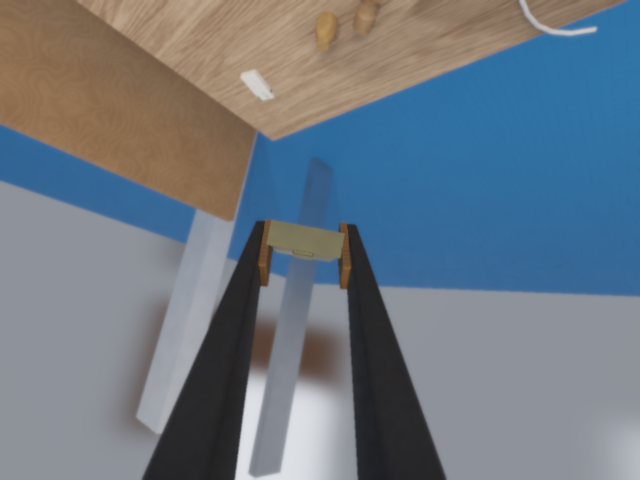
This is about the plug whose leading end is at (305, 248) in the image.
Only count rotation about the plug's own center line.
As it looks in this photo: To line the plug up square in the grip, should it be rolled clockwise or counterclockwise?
counterclockwise
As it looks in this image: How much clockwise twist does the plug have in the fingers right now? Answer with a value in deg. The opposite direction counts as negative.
8
